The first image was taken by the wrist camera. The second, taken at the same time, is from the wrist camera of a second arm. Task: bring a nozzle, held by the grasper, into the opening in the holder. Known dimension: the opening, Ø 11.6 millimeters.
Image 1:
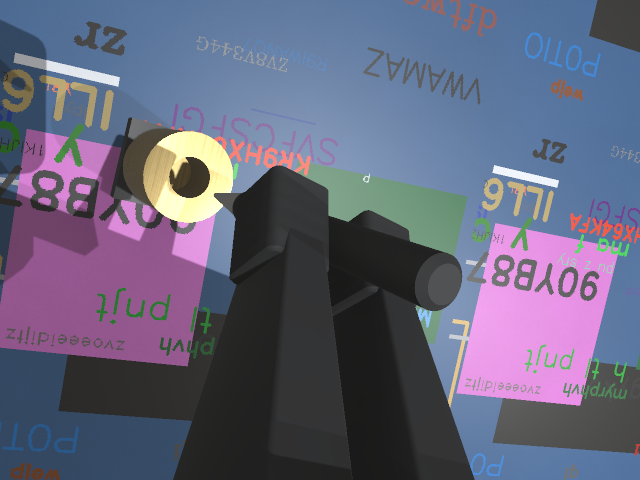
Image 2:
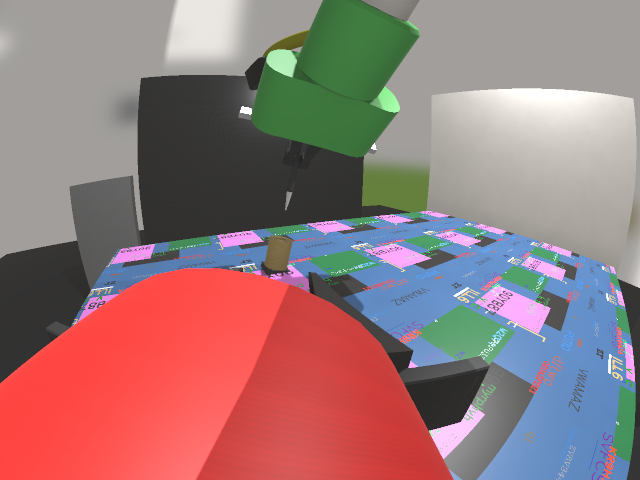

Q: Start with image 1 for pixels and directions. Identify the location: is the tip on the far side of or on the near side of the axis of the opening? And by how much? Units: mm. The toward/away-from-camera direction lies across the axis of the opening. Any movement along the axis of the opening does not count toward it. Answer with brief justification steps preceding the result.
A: Image 1: tip at [215, 195], opening at [189, 177]
Image 2: tip at [285, 210], opening at [281, 238]
Let g be the gap along the axis, d the offset away from image 1's camera, and s the offset downward in image 1
s ≈ 1.9 mm
In image 1 it looks 6.7 mm out along the axis: 0.28 g + 0.96 d - 0.02 s = 6.7
In image 2 it looks 30.2 mm out along the axis: 0.98 g + 0.05 d - 0.21 s = 30.2
Solving: g = 31.3 mm, d = -2.1 mm
Final answer: 2.1 mm to the near side
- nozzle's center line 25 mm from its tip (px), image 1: [256, 211]
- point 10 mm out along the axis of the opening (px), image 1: [200, 181]
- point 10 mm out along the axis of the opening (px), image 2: [283, 229]
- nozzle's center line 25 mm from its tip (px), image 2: [290, 186]
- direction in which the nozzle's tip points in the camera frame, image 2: [-0.23, 0.96, 0.19]
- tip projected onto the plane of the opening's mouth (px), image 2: [279, 239]
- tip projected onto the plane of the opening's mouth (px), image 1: [180, 181]
